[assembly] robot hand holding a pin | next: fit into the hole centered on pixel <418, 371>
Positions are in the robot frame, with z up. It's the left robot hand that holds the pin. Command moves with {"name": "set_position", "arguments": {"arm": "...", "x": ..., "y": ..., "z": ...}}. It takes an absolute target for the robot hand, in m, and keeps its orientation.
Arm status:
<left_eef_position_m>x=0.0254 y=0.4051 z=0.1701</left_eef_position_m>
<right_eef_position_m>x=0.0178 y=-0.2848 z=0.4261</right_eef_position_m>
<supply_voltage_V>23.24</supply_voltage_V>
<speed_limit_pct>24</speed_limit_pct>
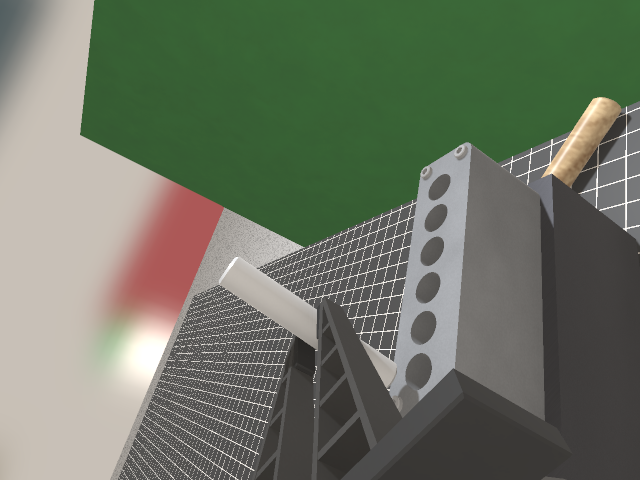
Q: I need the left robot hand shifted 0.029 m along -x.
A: {"name": "set_position", "arguments": {"arm": "left", "x": -0.0036, "y": 0.4051, "z": 0.1701}}
